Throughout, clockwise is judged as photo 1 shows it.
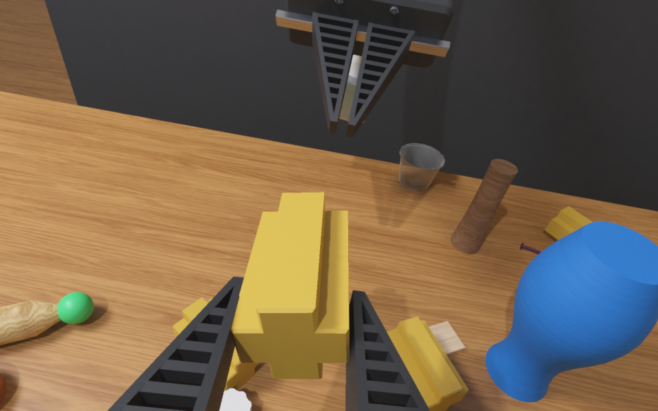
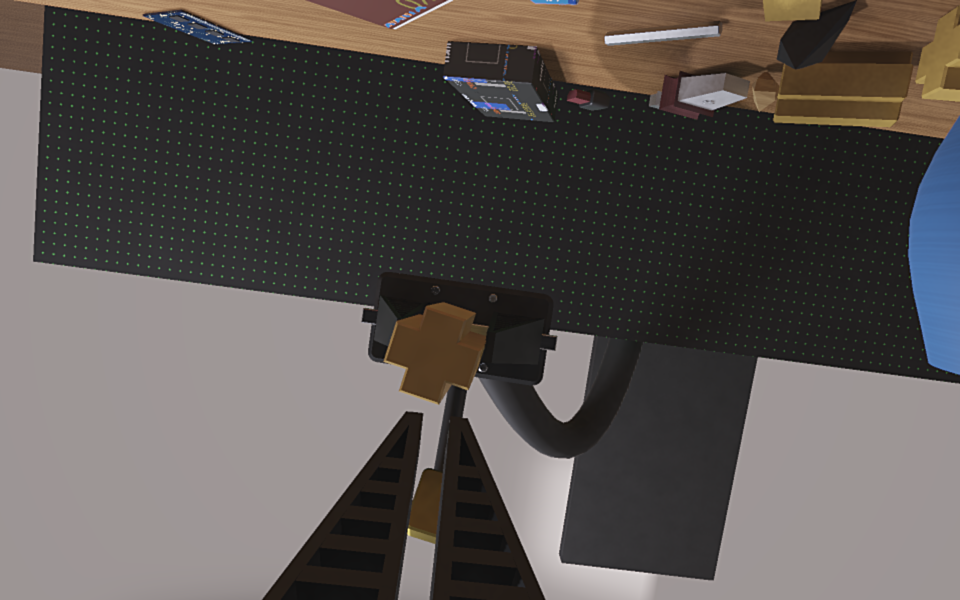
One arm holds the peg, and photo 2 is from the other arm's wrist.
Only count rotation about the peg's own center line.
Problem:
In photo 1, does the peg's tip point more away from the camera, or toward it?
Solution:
away
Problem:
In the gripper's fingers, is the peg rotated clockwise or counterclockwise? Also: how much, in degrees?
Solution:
counterclockwise, 10°
